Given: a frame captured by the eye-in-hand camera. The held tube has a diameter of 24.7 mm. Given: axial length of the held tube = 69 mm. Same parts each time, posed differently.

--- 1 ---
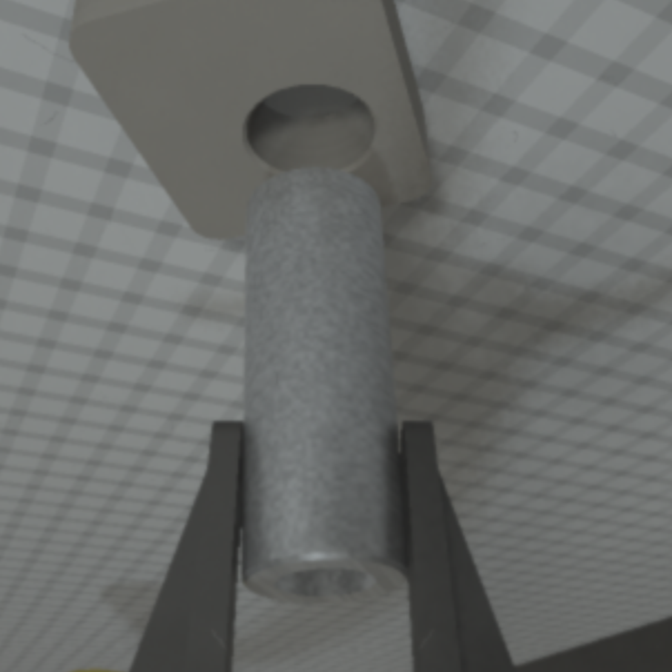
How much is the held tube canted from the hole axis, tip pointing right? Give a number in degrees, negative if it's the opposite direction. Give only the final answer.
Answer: 0.0
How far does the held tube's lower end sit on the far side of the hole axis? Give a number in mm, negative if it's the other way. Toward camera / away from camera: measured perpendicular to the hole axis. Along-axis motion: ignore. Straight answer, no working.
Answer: -0.1
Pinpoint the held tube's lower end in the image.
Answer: (313, 212)
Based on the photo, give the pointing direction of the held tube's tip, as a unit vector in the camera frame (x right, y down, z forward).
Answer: [-0.03, -0.87, 0.49]

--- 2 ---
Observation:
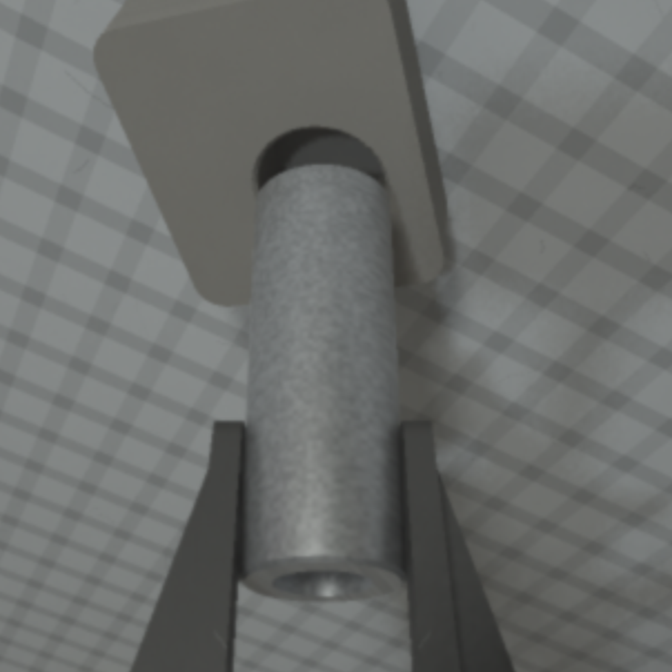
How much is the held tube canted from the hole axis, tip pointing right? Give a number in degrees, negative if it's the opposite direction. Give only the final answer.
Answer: -11.3
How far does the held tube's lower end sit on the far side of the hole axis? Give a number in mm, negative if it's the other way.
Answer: -1.5
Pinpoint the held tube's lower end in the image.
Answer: (322, 209)
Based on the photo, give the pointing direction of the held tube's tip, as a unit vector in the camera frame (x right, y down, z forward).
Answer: [0.00, -0.88, 0.47]

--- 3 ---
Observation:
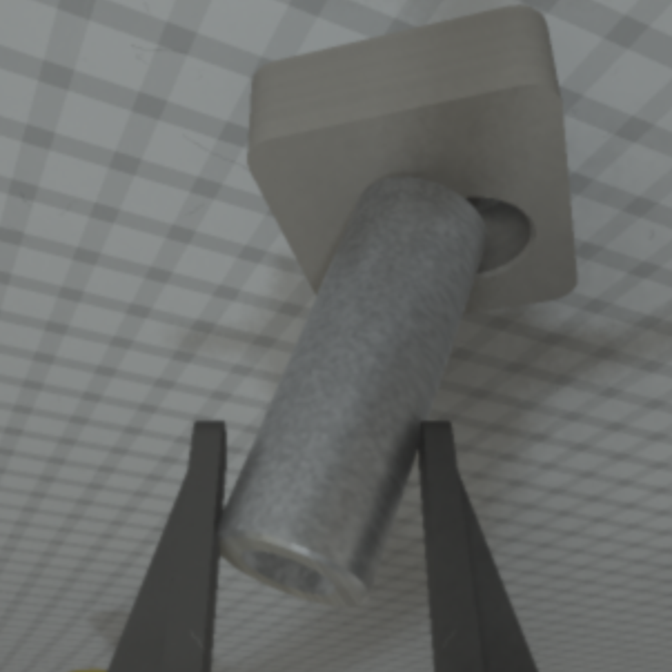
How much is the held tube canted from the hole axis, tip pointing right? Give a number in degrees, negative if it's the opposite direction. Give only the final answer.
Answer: 19.3
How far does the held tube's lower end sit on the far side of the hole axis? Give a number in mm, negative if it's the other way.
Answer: -12.0
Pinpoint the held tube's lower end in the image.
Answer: (420, 225)
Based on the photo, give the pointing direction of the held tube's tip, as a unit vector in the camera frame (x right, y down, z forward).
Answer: [0.34, -0.81, 0.47]

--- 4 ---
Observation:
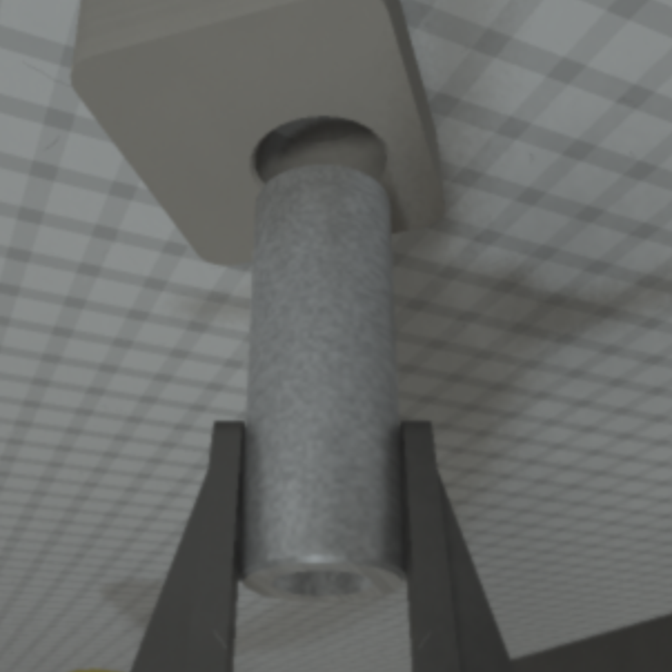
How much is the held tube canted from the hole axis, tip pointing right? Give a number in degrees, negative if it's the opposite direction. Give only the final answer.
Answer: 1.6
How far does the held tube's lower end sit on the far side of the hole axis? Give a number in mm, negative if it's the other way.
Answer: 0.0
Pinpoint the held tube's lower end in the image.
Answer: (322, 209)
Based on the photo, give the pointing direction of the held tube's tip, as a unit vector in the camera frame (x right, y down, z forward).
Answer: [0.00, -0.88, 0.47]

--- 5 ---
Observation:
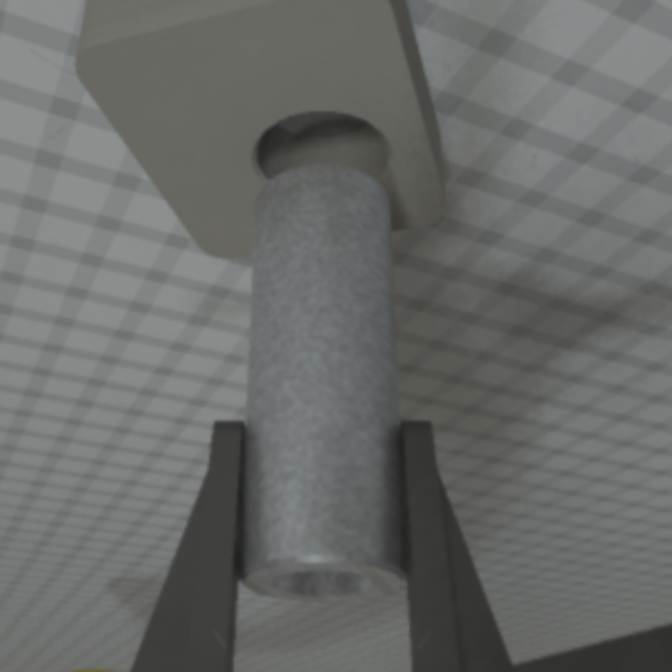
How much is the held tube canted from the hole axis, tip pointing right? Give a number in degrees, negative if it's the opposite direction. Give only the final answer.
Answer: 0.0
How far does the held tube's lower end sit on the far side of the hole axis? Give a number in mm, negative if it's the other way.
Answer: 0.0
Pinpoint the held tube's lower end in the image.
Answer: (322, 209)
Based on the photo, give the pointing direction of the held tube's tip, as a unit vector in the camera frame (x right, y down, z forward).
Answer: [0.00, -0.88, 0.47]

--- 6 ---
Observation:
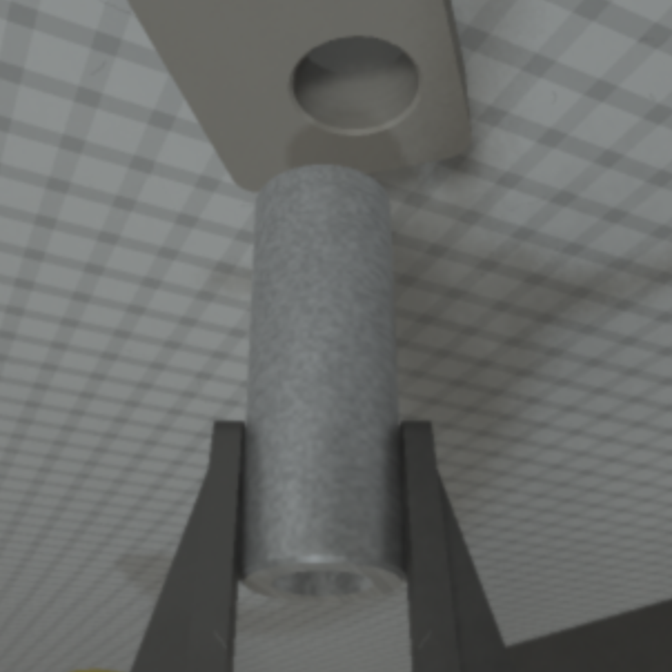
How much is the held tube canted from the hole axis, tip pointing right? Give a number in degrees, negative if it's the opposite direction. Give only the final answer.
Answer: 0.0
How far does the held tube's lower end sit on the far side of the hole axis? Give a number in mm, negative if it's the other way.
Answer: 0.2
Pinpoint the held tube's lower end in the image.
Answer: (322, 209)
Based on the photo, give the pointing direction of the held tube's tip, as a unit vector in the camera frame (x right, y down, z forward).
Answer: [0.00, -0.88, 0.47]

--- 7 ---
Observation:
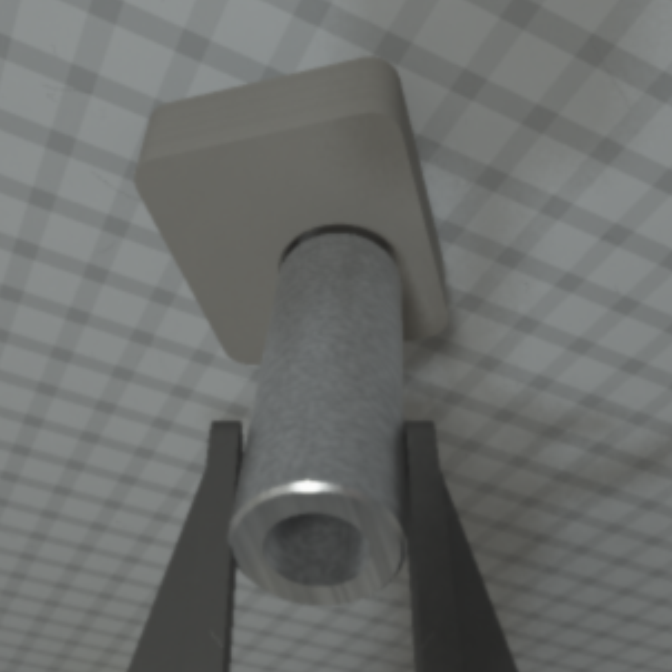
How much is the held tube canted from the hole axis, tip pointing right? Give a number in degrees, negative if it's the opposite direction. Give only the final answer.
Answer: 1.8
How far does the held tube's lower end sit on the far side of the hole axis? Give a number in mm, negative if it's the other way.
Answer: -8.5
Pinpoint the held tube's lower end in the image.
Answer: (339, 288)
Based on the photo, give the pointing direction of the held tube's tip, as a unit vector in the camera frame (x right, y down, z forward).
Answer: [0.06, -0.59, 0.81]

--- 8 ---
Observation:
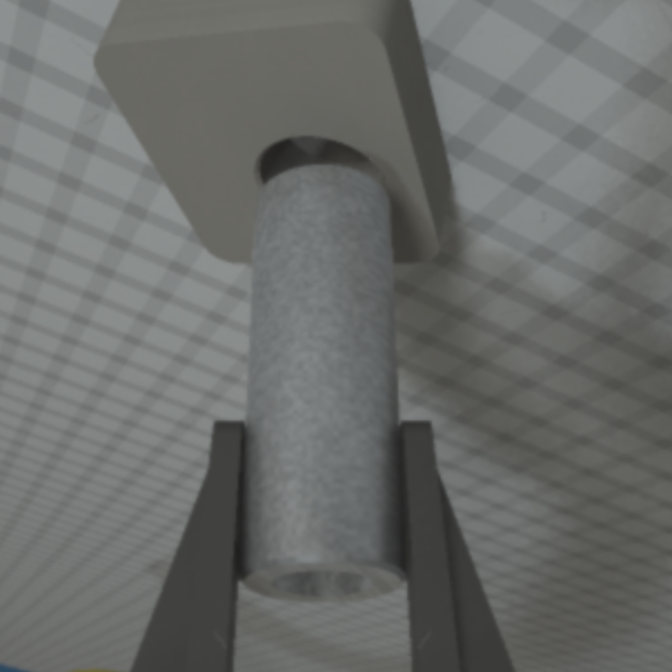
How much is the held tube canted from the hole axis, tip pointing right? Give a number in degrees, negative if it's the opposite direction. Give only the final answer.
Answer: -11.5
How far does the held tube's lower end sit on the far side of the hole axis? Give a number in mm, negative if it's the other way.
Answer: -7.0
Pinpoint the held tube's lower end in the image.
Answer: (322, 209)
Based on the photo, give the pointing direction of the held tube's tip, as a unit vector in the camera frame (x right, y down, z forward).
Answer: [0.00, -0.88, 0.47]
